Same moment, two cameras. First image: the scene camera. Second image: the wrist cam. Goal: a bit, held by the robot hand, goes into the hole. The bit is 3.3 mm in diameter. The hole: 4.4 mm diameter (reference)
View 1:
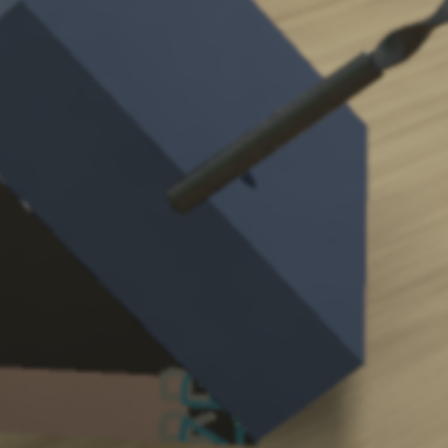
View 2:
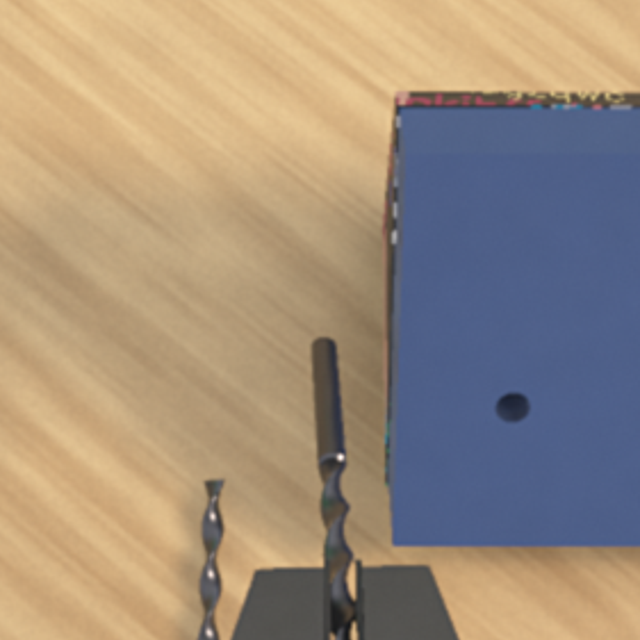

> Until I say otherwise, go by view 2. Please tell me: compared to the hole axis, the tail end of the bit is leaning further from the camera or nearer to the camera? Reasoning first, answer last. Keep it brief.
Leading end at (323, 346)
50 mm back along its center line: (342, 614)
If it were straight, that would be at (324, 587)
The difference has a component of 29.9 px further from the camera
At about 8.28 px/mm, that's 29.9 / 8.28 = 3.6 mm
Its tail end leans asin(3.6 / 50) = 4° that way, so its leading end points nearer to the camera
Final answer: Further
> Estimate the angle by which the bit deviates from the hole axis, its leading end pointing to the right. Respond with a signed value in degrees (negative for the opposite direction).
-1
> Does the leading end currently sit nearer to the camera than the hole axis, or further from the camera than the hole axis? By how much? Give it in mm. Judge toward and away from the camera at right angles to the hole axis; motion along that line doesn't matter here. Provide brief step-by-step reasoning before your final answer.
View 2: leading end at (323, 346), hole at (512, 407)
View 1: leading end at (173, 203), hole at (243, 173)
Let g be the gap along the axis, d the offset away from view 2's camera, and s the offset to the right in view 2
s ≈ -22.6 mm
In view 2 it looks -12.4 mm out along the axis: 0.51 g + 0.86 d + 0.1 s = -12.4
In view 1 it looks -7.5 mm out along the axis: 0.95 g + 0.12 d + 0.28 s = -7.5
Solving: g = 0.3 mm, d = -12.0 mm
Final answer: Nearer, 12.0 mm
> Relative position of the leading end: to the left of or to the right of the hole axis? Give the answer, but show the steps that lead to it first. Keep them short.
Leading end at (323, 346), hole at (512, 407)
Gap along the axis ≈ 0.3 mm
Pushed straight in, it lands at (323, 345)
Its miss has a component of 181.0 px to the left
Scale that way ≈ 8.0 px/mm
Offset = 181.0 / 8.0 = 22.6 mm
Final answer: Left
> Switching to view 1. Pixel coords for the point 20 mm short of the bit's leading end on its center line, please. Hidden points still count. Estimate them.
(332, 92)
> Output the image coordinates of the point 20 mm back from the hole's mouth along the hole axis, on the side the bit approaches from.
(380, 66)
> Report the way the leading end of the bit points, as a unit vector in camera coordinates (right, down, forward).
[-0.78, 0.55, 0.30]
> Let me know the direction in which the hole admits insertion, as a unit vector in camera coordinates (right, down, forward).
[-0.73, 0.59, 0.35]
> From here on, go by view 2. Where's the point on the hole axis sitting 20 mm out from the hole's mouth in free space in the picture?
(531, 493)
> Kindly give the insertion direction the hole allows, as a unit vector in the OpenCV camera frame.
[0.00, -0.55, 0.83]
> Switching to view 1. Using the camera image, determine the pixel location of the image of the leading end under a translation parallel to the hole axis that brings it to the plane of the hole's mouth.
(171, 204)
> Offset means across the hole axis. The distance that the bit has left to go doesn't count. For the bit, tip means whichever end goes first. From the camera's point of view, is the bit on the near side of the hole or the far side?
The near side.
